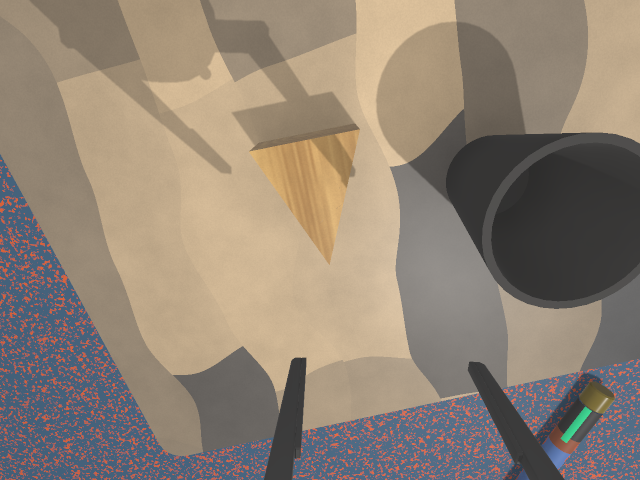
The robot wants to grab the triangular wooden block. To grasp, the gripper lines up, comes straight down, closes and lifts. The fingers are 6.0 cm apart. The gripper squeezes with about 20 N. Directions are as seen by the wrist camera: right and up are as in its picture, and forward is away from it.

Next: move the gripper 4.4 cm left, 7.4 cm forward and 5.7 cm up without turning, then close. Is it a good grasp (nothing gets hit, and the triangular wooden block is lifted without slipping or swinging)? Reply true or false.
true
